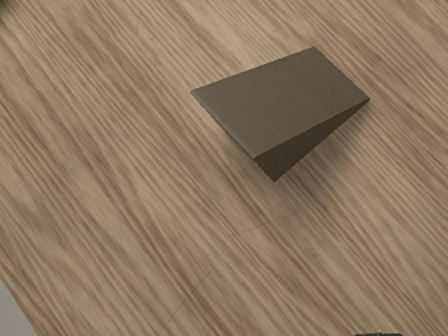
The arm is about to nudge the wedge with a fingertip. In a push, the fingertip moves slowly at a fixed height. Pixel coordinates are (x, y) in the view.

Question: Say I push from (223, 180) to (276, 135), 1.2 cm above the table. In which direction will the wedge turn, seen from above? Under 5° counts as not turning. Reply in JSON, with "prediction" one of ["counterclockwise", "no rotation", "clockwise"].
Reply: {"prediction": "counterclockwise"}
